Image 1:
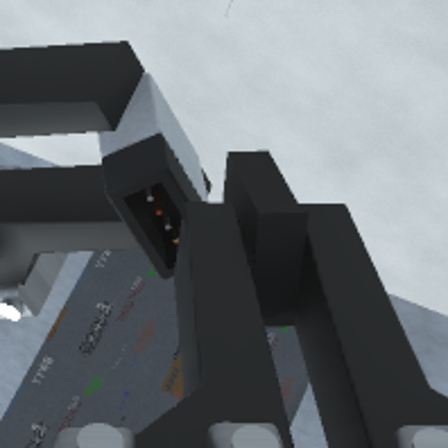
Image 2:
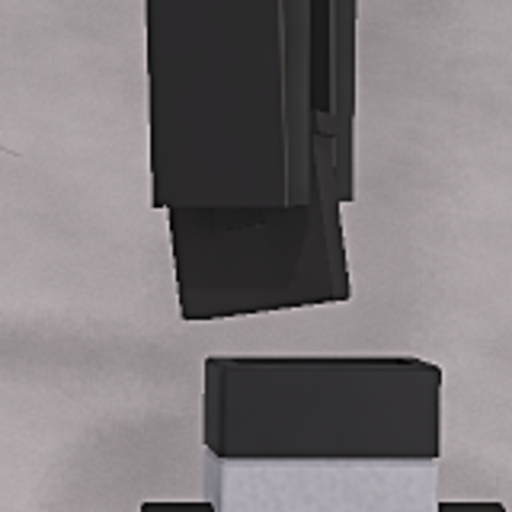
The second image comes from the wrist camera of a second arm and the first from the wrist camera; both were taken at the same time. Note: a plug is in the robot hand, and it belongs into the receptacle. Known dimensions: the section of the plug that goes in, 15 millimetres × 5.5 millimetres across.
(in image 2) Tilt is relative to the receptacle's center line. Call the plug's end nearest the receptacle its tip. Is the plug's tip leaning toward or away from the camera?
It's leaning toward the camera.
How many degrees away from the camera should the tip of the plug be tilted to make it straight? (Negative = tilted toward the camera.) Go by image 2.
6°
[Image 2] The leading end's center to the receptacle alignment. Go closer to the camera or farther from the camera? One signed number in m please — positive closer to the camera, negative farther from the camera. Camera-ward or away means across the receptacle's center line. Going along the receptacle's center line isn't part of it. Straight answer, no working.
+0.0112
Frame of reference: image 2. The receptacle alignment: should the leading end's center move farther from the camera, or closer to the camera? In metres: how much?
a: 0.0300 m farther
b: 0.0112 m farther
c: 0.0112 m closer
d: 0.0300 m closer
c
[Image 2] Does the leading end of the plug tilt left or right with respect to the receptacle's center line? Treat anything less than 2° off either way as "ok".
Right
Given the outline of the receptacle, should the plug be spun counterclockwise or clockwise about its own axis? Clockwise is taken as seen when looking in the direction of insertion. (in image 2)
Counterclockwise
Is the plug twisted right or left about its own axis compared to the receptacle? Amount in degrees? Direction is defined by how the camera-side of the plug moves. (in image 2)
Left, 30°
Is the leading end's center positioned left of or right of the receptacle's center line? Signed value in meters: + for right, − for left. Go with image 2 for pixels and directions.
-0.0049
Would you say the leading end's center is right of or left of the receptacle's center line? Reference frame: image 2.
Left
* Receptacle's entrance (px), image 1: (164, 227)
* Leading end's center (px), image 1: (242, 199)
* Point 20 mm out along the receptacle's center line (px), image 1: (183, 330)
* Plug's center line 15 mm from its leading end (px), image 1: (271, 260)
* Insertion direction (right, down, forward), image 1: [0.00, -0.58, 0.82]
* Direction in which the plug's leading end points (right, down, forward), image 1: [-0.06, -0.43, 0.90]
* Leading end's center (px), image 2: (266, 310)
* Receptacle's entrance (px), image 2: (319, 360)
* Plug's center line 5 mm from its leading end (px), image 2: (259, 258)
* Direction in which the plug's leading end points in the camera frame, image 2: [0.12, 0.99, -0.06]
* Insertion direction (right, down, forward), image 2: [0.00, 1.00, 0.07]
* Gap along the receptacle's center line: 0.0036 m
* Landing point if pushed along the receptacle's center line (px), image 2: (265, 348)
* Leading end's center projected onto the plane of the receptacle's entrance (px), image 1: (237, 182)
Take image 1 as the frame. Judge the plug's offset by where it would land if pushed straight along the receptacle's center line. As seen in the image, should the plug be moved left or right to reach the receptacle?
Left
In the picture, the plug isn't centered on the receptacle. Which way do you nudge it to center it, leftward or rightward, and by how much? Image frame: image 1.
Leftward, 11.0 mm
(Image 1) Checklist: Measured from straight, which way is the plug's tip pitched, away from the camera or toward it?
The tip is pitched 9° away from the camera.
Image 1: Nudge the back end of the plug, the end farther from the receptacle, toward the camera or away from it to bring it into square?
Away from it
